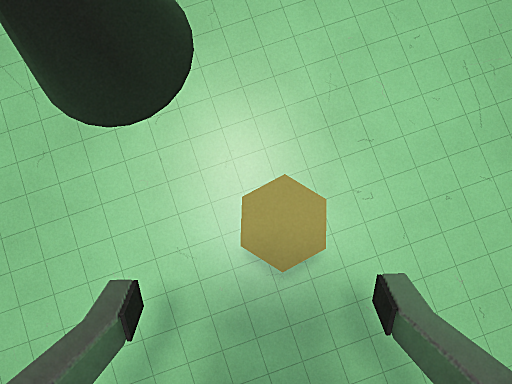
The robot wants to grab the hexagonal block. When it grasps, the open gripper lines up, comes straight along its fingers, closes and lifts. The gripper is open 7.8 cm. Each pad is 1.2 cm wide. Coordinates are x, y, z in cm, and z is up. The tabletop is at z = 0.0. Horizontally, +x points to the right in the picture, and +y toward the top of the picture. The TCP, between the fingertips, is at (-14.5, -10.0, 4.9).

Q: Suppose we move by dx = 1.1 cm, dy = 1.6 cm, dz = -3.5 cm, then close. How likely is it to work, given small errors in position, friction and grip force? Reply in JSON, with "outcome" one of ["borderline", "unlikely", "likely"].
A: {"outcome": "likely"}

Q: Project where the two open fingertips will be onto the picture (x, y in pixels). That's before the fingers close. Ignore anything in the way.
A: (193, 240) and (370, 236)

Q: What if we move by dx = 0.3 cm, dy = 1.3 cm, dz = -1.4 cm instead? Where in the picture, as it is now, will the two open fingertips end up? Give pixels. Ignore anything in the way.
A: (163, 251) and (369, 246)

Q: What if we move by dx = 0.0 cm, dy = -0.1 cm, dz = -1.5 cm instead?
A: (154, 287) and (360, 283)

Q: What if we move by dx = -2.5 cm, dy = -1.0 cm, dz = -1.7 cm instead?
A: (89, 311) and (294, 306)
